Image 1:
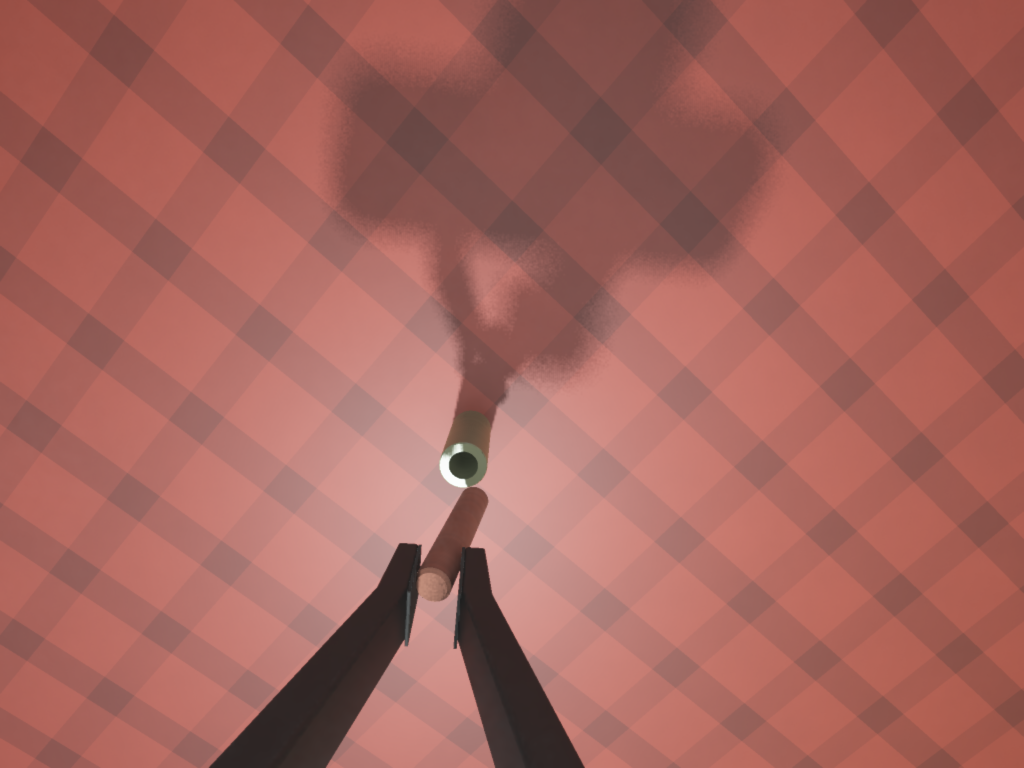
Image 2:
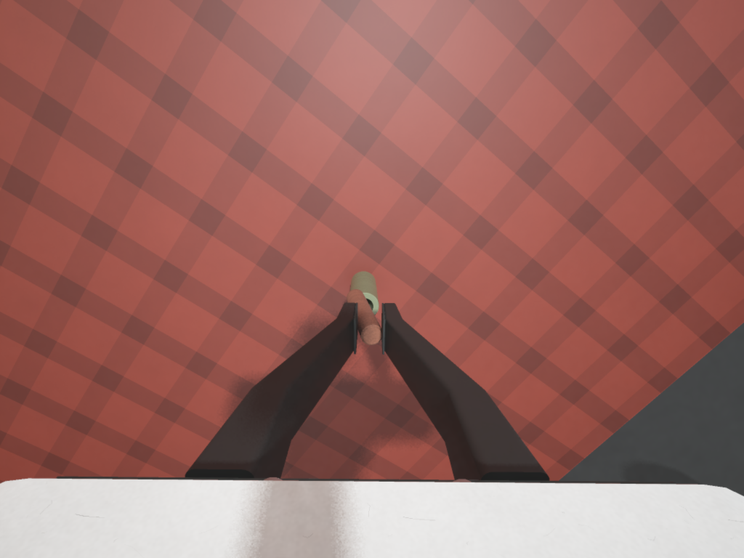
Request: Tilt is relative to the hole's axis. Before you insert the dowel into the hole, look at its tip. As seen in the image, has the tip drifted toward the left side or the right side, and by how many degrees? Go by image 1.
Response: The right side, 9 degrees

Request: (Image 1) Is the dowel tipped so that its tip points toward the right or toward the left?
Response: Its tip points toward the right.

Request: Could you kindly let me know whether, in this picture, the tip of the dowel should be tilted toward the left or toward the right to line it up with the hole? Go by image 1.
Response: The tip should be tilted toward the left.

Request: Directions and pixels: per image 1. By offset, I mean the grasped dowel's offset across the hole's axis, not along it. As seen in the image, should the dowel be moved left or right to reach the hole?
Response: Left

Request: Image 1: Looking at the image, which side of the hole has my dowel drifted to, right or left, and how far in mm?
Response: Right, 6.3 mm

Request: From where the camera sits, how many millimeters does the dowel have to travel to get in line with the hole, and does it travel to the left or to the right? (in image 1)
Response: 6.3 mm, to the left

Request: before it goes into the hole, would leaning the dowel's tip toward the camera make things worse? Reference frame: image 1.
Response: yes

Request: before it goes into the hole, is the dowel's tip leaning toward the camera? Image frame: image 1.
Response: yes

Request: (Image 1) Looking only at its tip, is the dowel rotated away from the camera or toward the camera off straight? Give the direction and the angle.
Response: Toward the camera, 2°

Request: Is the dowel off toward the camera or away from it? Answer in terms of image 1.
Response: away
